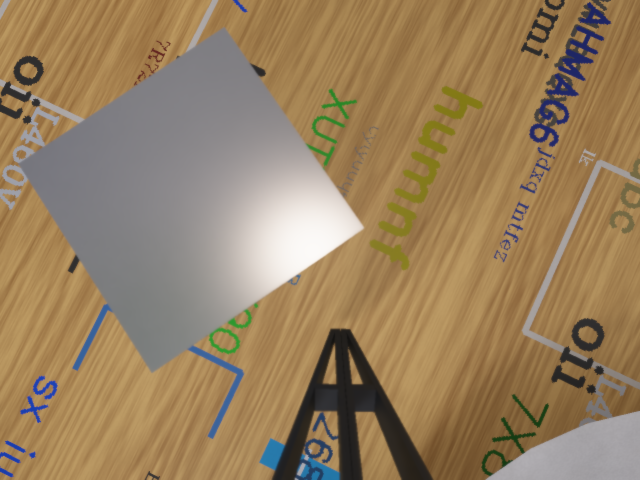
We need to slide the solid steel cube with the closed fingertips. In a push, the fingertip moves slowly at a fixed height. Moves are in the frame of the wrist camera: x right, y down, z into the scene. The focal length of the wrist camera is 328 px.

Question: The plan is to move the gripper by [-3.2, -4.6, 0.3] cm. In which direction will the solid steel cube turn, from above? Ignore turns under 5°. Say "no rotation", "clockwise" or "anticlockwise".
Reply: anticlockwise
